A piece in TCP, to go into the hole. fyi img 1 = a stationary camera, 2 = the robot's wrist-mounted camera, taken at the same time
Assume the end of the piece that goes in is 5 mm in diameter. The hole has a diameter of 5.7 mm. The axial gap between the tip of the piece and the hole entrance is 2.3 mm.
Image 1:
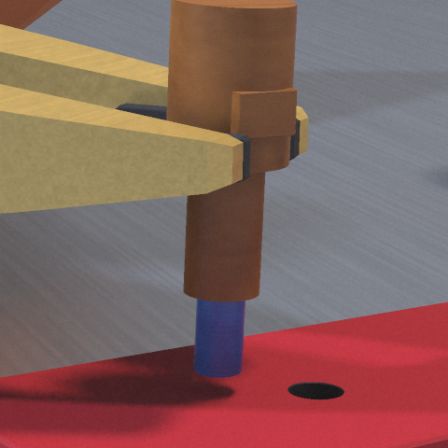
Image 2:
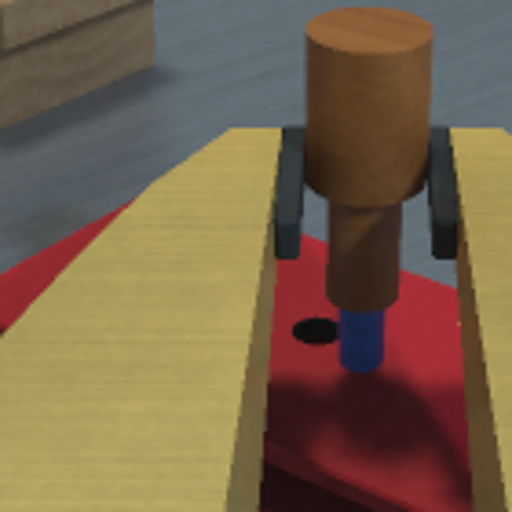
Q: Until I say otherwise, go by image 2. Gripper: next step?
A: Shift the piece 4.8 mm left and 9.1 mm away from the camera. Then push it straight in.

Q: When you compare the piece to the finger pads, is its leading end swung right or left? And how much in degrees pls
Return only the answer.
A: left, 1°
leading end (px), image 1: [217, 370]
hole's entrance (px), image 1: [316, 390]
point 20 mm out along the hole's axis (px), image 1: [326, 203]
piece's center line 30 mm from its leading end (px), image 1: [230, 80]
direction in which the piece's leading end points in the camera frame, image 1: [-0.07, 0.98, 0.21]
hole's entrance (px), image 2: [317, 331]
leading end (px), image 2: [360, 359]
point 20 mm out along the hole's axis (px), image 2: [319, 173]
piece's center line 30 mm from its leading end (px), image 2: [367, 105]
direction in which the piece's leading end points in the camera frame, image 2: [-0.02, 0.89, 0.46]
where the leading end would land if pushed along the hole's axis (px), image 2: [360, 377]
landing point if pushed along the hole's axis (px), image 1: [216, 391]

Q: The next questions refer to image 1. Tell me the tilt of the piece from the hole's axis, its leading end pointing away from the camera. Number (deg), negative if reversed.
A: 0

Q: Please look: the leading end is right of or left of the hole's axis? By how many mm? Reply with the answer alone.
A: left, 10.2 mm

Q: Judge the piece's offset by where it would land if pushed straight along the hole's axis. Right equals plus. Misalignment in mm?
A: -10.2 mm
